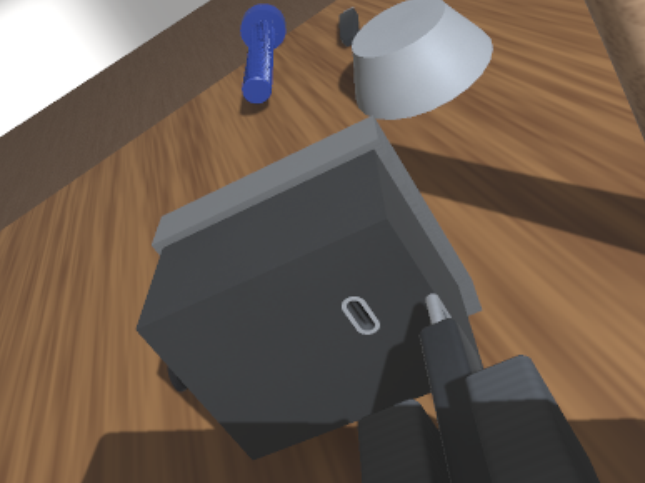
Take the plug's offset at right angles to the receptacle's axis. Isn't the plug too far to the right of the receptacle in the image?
Yes
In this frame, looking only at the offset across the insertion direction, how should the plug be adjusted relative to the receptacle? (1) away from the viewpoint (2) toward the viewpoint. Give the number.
1
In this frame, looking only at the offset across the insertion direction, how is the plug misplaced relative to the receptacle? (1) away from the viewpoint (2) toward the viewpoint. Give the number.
2
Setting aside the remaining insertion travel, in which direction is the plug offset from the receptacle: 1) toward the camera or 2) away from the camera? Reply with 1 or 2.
1
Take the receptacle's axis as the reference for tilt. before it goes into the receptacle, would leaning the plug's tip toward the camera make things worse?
no
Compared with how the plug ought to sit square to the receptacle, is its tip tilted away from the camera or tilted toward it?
Away from the camera
